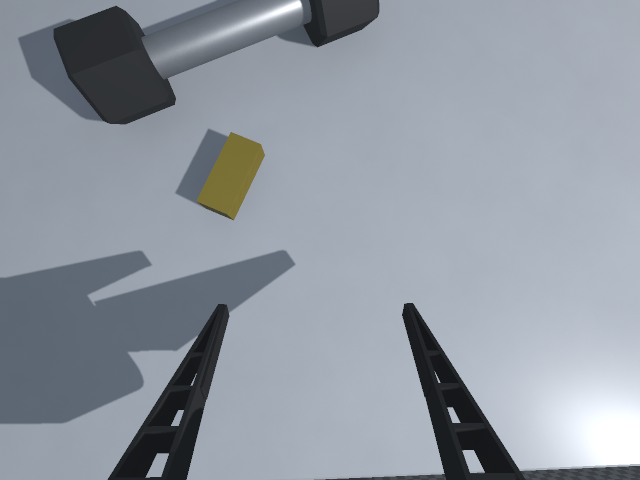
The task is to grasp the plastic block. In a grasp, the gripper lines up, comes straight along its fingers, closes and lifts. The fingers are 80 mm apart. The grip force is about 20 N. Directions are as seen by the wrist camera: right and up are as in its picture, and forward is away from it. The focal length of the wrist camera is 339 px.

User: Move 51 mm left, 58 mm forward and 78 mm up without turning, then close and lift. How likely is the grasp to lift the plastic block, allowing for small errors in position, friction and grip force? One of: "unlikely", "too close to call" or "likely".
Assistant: likely
